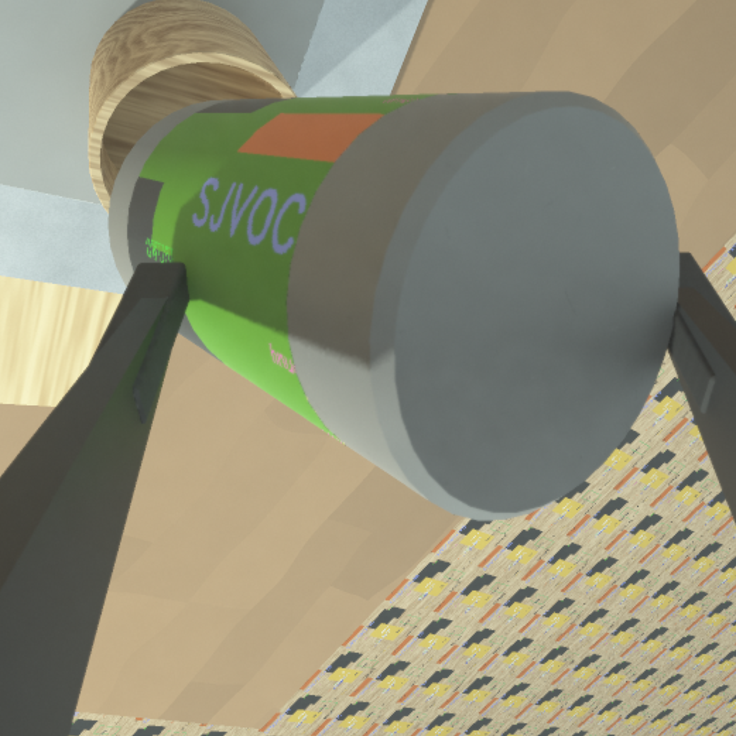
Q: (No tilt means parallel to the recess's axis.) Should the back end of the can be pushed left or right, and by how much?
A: Left, 20.6°

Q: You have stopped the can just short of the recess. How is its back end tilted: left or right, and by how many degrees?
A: Right, 20.6°

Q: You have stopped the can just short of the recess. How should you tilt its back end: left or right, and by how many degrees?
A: Left, 20.6°

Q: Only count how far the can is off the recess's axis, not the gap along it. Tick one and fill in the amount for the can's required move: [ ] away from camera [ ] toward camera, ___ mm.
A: Away from camera, 3.1 mm

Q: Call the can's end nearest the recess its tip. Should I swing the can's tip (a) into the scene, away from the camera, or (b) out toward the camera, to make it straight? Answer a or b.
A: b

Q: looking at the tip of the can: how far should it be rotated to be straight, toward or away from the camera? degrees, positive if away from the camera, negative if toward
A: -14.3°

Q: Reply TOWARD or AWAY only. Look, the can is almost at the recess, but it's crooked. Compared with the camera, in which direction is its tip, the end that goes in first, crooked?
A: AWAY
